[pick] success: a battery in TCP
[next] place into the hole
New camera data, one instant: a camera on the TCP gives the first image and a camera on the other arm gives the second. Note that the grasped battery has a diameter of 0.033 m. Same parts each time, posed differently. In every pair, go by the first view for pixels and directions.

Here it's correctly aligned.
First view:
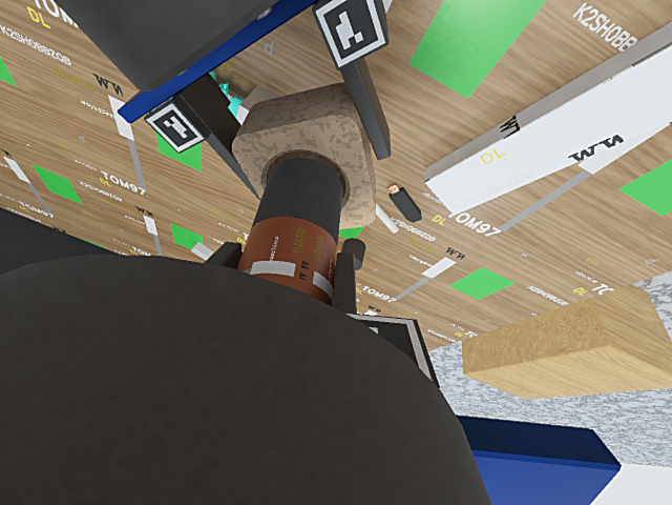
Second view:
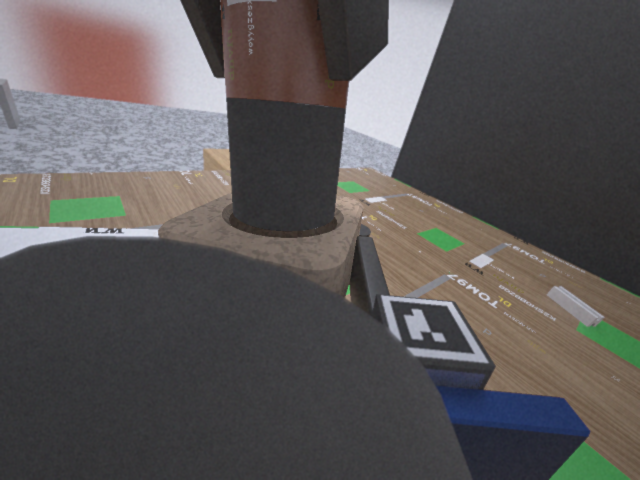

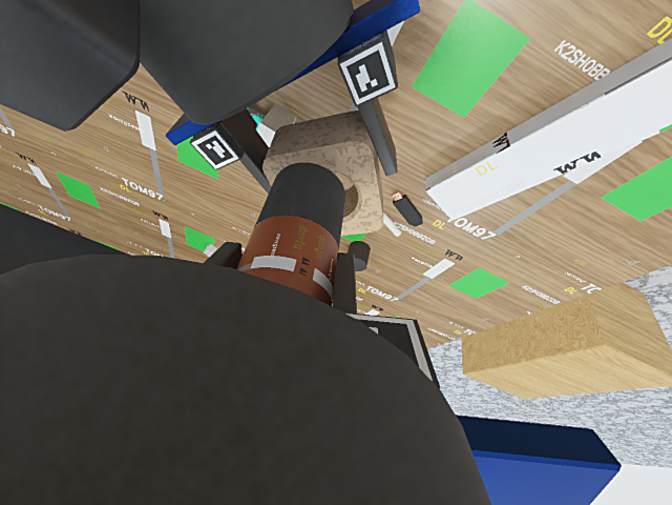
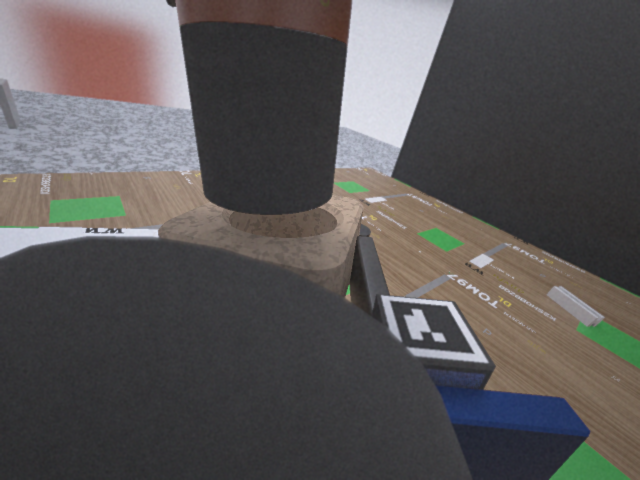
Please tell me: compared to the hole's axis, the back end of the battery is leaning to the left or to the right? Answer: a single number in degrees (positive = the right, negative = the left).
-2

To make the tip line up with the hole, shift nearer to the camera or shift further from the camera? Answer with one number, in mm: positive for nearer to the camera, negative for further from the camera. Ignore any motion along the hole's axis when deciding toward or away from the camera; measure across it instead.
-13
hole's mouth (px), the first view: [323, 200]

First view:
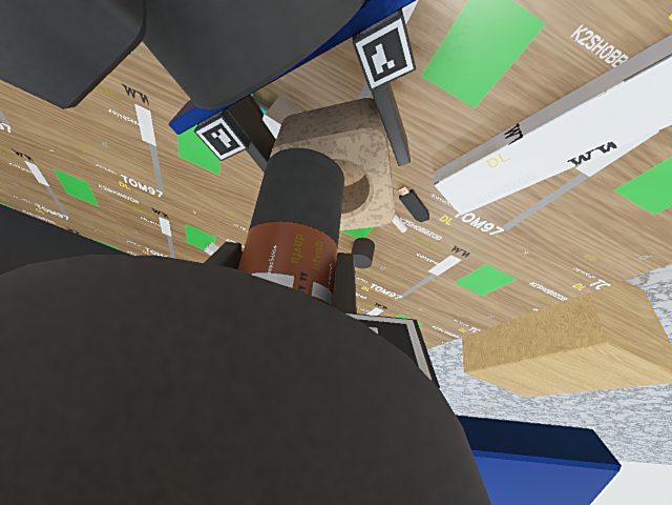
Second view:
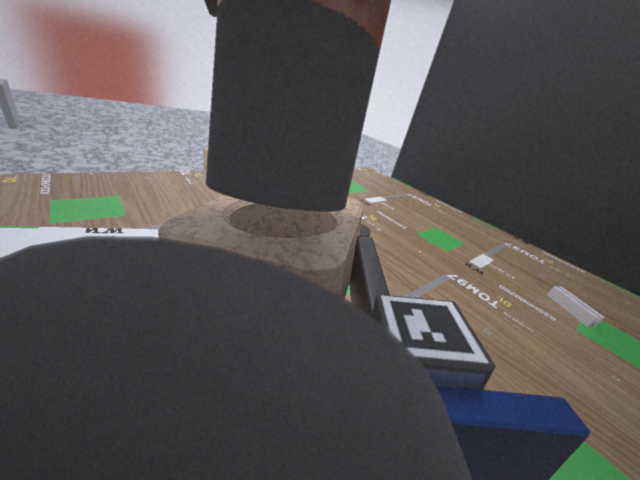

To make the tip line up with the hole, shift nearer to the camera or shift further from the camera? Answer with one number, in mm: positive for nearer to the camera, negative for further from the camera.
-16
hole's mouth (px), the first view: [333, 192]
